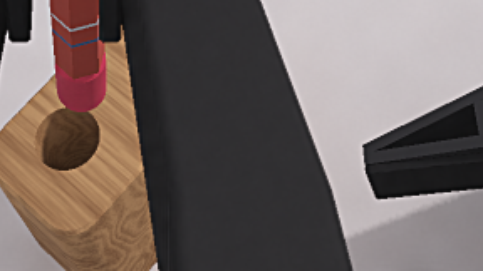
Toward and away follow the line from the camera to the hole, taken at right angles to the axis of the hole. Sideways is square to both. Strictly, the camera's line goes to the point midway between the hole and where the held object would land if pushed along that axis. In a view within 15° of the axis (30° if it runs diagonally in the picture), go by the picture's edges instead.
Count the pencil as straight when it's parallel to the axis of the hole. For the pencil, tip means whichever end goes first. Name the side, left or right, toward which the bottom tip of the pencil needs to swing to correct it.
right
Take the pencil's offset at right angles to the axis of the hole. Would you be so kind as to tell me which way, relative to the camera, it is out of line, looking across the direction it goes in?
Toward the camera
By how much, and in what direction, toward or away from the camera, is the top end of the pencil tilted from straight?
8° toward the camera
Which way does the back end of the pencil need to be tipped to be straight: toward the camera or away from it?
The back end needs to be tipped away from the camera.
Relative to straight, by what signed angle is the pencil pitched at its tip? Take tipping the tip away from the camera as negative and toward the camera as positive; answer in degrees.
-8°
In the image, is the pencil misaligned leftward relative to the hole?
No
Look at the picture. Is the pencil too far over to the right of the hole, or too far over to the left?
right
